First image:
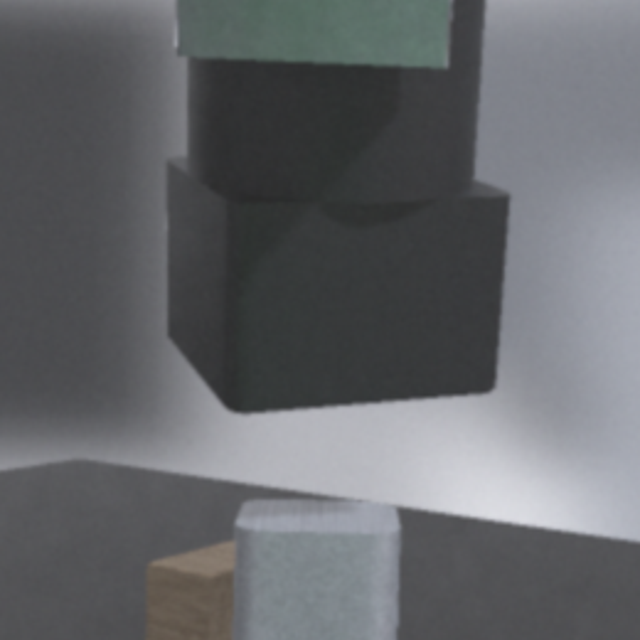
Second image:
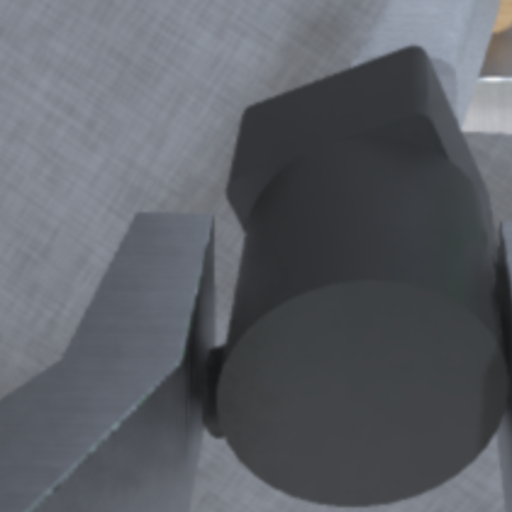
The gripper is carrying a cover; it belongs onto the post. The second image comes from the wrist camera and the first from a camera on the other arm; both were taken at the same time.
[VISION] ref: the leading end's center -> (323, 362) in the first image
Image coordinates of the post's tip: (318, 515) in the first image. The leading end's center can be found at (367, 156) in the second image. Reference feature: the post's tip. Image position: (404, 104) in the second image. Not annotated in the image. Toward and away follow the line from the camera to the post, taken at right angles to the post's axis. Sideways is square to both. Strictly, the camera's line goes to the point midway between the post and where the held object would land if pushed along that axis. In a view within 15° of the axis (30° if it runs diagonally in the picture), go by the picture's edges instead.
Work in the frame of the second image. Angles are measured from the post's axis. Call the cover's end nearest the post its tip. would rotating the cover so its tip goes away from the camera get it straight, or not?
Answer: no
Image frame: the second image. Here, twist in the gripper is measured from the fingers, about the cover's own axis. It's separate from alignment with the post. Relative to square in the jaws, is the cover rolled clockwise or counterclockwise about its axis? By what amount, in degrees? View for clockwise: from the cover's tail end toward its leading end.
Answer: 24.3 degrees counterclockwise
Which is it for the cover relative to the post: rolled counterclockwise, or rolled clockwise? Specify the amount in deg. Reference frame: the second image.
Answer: 19.9 degrees counterclockwise
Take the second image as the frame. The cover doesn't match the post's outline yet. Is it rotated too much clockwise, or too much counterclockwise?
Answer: It's rotated too much counterclockwise.
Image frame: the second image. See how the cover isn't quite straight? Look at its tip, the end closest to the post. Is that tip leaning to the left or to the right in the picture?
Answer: Left
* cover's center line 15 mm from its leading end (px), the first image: (329, 169)
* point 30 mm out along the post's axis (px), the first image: (329, 121)
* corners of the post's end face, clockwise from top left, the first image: (244, 498), (394, 502), (402, 534), (232, 529)
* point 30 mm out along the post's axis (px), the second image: (338, 262)
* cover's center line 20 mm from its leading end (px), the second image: (364, 272)
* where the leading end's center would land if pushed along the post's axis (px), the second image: (390, 103)
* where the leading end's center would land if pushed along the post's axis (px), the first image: (319, 511)
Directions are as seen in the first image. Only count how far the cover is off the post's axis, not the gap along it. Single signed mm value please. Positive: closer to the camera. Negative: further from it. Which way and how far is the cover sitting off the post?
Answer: -1.6
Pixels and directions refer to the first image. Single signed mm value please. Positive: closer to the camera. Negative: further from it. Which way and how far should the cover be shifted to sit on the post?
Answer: 1.6
